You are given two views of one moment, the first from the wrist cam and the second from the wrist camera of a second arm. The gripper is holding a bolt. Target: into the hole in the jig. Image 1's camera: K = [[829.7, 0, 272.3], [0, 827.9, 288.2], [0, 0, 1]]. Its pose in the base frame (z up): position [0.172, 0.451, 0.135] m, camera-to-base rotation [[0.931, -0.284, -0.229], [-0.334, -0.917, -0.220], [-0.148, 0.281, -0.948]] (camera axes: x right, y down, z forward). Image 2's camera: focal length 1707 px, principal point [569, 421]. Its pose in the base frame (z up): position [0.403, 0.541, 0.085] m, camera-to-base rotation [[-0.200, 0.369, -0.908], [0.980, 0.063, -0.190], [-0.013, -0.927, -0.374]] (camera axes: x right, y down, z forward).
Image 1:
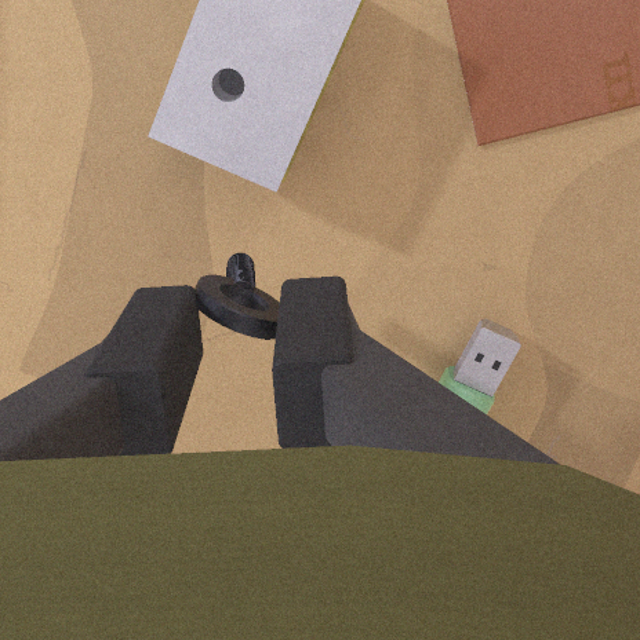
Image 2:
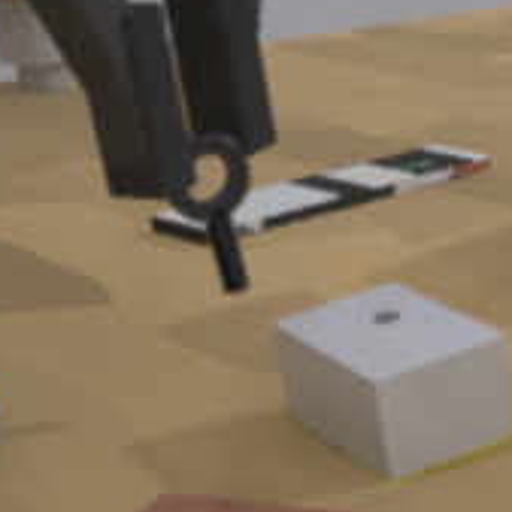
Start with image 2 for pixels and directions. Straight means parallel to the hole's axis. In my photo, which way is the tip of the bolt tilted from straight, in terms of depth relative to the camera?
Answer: Away from the camera
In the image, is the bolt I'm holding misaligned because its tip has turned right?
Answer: Yes
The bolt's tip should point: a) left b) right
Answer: a
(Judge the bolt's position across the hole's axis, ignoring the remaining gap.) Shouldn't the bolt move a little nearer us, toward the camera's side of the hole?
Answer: Yes
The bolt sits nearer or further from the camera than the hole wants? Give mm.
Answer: Further, 19.8 mm.
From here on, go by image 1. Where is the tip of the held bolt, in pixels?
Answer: [240, 265]
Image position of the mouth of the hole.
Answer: [228, 85]
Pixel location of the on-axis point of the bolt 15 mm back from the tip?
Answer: [240, 292]
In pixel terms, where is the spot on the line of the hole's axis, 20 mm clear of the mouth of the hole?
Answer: [214, 98]
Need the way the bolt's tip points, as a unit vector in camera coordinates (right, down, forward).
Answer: [-0.04, -0.32, 0.95]
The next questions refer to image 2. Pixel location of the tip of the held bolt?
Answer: [236, 288]
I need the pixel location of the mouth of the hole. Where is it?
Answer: [385, 317]
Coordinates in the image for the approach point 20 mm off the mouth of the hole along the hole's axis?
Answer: [367, 204]
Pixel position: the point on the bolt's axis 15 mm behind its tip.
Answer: [215, 210]
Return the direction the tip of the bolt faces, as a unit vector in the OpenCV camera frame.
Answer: [0.15, 0.86, 0.50]
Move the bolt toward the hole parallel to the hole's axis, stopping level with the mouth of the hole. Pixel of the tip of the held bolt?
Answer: [239, 301]
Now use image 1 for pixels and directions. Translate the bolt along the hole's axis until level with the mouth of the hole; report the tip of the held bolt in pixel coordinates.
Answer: [241, 261]
